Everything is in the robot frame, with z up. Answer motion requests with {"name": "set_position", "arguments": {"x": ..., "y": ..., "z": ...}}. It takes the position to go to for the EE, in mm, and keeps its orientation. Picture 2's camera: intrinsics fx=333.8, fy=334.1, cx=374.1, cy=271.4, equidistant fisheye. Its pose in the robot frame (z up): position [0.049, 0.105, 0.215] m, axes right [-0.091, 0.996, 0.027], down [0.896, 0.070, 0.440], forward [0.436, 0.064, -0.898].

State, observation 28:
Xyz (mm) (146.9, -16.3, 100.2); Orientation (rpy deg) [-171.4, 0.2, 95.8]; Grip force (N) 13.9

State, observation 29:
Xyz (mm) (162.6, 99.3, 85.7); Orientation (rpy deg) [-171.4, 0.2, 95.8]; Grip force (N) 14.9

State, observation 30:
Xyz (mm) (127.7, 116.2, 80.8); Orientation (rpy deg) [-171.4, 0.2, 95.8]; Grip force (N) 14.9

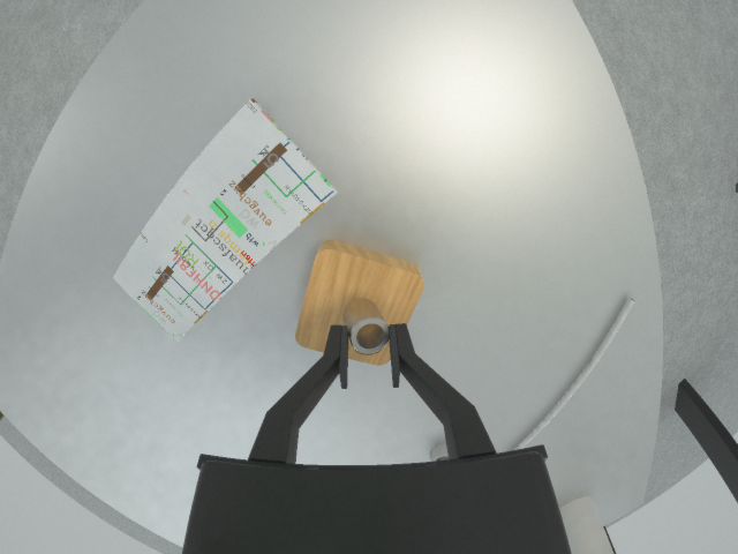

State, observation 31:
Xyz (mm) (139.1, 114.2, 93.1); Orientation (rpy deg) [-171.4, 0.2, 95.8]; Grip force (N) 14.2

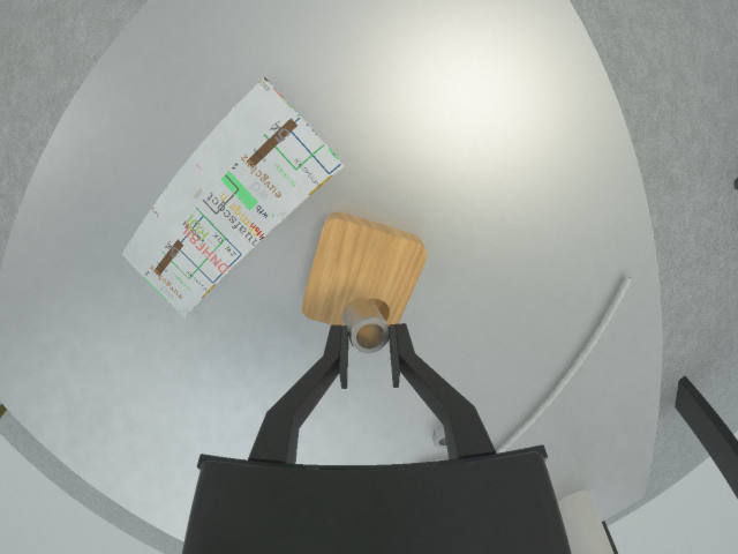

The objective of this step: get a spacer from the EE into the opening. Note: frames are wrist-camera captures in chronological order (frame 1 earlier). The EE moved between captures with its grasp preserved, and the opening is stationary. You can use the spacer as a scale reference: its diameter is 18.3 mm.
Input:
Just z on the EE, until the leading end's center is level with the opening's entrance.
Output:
{"name": "set_position", "arguments": {"x": 139.1, "y": 114.2, "z": 74.6}}
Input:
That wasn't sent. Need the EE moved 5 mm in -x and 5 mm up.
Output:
{"name": "set_position", "arguments": {"x": 134.1, "y": 114.2, "z": 98.1}}
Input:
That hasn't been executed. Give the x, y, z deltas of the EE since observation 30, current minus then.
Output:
(11.4, -2.0, 12.3)
